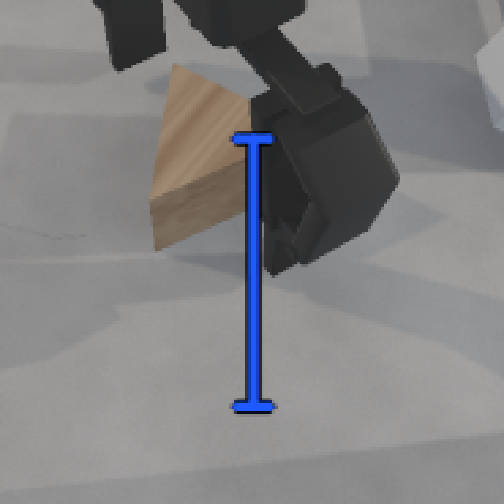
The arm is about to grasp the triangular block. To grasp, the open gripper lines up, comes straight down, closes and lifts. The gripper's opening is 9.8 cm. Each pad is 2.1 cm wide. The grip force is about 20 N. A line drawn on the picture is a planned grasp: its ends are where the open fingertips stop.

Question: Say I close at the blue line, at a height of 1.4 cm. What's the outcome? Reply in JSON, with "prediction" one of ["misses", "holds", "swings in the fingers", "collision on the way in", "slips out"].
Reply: {"prediction": "collision on the way in"}
